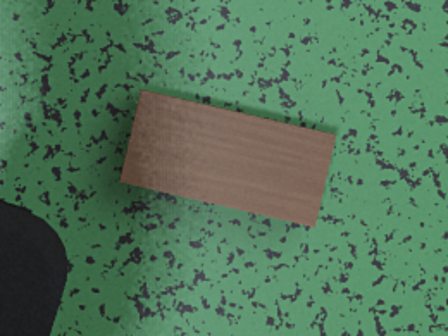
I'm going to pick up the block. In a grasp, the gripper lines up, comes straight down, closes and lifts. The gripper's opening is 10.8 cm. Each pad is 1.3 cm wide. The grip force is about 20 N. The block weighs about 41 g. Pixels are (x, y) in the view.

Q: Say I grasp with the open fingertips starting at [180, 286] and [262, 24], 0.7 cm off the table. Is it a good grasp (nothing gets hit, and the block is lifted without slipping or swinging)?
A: Yes
